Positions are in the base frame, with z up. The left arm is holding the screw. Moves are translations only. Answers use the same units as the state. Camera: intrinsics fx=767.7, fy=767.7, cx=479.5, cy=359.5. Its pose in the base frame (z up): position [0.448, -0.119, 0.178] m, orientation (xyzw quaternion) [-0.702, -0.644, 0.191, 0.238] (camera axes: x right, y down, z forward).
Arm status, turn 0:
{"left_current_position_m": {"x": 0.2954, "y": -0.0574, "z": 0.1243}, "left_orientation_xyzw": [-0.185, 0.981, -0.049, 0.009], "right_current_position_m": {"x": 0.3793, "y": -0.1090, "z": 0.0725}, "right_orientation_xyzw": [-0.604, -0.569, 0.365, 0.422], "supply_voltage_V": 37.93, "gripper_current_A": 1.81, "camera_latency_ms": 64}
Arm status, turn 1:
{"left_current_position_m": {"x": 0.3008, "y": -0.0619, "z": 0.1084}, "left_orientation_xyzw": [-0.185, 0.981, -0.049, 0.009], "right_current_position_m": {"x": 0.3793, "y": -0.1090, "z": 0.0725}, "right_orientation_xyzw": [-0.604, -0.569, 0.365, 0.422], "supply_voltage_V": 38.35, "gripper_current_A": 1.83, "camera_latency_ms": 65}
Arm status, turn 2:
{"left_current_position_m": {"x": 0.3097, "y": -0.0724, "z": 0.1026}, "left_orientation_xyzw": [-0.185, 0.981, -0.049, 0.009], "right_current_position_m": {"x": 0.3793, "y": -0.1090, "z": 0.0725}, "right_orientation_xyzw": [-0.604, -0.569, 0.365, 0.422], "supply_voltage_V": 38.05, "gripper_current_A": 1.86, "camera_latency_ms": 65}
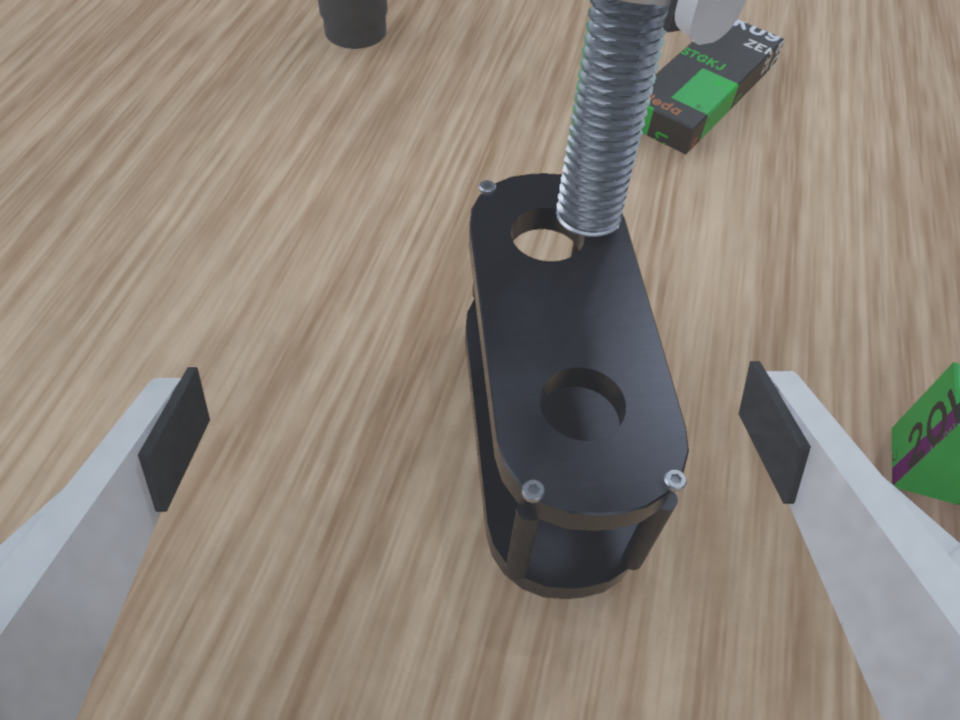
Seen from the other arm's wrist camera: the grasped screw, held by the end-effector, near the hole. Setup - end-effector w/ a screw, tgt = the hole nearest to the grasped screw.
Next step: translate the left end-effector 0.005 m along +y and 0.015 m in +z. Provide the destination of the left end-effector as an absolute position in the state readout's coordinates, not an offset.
{"x": 0.3097, "y": -0.0674, "z": 0.1176}

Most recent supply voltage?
38.05 V

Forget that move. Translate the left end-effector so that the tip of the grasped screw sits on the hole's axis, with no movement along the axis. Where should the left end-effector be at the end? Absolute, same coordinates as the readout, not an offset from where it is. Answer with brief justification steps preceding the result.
Now at {"x": 0.3097, "y": -0.0724, "z": 0.1026}
Move by {"x": 0.0038, "y": -0.0102, "z": 0.0000}
x: 0.3097 + 0.0038 = 0.3135
y: -0.0724 - 0.0102 = -0.0826
z: 0.1026 + 0.0000 = 0.1026
Final answer: {"x": 0.3135, "y": -0.0826, "z": 0.1026}
